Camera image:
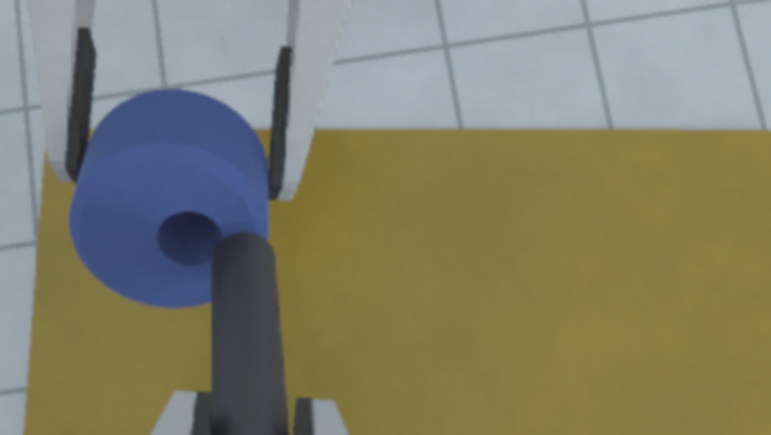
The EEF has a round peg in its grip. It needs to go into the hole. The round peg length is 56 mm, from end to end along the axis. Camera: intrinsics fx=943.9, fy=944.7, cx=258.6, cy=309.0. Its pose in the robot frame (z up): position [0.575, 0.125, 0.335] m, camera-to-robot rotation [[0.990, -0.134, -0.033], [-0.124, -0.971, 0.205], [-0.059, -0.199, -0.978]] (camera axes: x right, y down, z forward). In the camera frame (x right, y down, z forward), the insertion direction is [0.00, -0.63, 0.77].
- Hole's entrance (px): [189, 239]
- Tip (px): [243, 258]
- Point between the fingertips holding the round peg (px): [252, 423]
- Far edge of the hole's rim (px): [188, 265]
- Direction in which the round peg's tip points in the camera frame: [-0.03, -0.63, 0.77]
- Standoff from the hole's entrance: 2.2 mm
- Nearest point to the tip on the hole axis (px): [189, 245]
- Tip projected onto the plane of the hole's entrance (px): [243, 252]
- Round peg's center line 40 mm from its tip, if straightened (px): [239, 406]

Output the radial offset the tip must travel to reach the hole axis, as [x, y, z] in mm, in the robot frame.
[-9.8, 3.2, 2.9]

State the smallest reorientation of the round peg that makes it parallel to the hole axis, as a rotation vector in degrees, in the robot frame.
[0, -1, -2]

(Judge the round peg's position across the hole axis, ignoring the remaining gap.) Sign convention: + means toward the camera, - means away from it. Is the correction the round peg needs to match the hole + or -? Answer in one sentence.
The correction is +.

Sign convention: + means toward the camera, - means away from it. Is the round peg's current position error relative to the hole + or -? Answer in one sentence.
The error is -.

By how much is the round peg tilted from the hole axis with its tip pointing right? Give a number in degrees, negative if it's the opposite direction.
-2

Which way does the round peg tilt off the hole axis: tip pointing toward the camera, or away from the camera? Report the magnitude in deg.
0°
